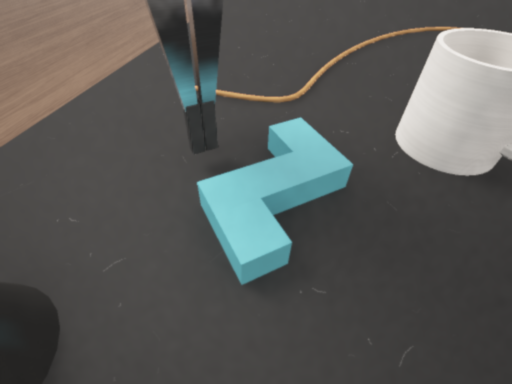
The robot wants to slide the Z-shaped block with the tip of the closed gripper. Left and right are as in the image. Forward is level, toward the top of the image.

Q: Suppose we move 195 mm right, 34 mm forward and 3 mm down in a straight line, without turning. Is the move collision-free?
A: No.
